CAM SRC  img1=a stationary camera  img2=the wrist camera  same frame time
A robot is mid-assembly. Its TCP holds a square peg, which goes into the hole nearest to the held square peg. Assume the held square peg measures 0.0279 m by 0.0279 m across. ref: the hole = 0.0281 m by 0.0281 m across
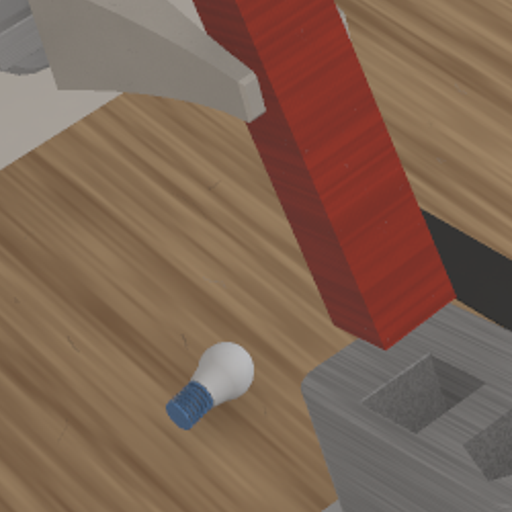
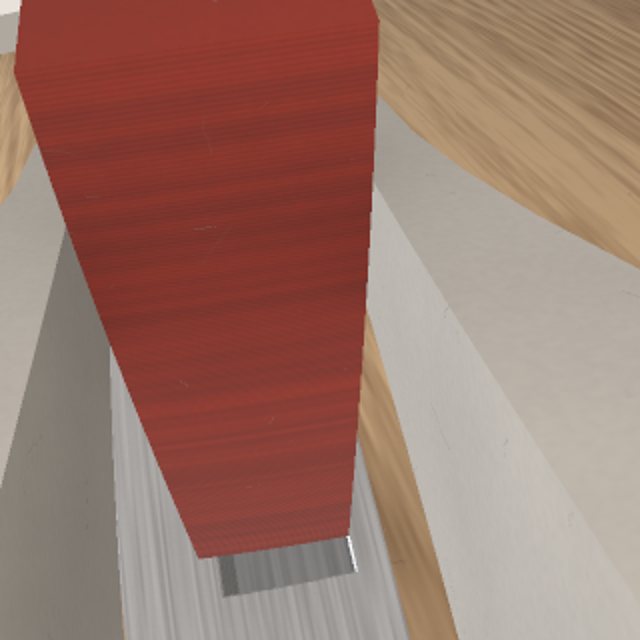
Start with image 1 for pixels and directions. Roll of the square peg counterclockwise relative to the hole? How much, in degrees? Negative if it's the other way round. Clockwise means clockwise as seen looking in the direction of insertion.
-1.1

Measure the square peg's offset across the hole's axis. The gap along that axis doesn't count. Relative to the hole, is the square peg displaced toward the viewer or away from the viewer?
Away from the viewer

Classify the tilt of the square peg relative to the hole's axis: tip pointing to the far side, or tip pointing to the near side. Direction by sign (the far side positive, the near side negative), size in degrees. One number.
-0.7

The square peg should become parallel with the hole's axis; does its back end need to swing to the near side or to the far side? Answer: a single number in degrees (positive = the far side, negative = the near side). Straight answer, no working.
-0.7

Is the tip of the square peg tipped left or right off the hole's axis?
Right

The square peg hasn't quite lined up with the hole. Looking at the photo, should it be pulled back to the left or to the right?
It should be pulled back to the right.
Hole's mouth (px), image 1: (422, 391)
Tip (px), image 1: (394, 311)
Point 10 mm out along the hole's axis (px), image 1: (413, 364)
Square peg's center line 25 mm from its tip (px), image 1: (365, 242)
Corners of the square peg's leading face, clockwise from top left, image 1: (333, 325), (402, 274), (456, 297), (385, 351)
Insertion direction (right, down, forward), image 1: [0.28, 0.91, 0.29]
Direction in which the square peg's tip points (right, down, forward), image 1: [0.36, 0.89, 0.28]
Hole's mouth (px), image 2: (278, 526)
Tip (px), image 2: (262, 482)
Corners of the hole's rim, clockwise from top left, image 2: (207, 482), (328, 458), (355, 570), (224, 595)
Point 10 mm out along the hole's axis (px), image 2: (272, 510)
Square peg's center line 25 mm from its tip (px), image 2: (254, 429)
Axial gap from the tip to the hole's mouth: 2.83 cm
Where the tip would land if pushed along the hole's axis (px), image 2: (279, 531)
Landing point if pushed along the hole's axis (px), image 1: (420, 390)

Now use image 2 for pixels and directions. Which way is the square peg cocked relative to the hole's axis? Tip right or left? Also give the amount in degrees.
3.3 degrees left

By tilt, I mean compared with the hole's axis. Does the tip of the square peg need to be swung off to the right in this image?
Yes.

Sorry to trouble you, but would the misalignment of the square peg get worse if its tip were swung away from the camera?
Yes

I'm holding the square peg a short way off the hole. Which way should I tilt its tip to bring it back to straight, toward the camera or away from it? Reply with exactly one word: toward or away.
toward
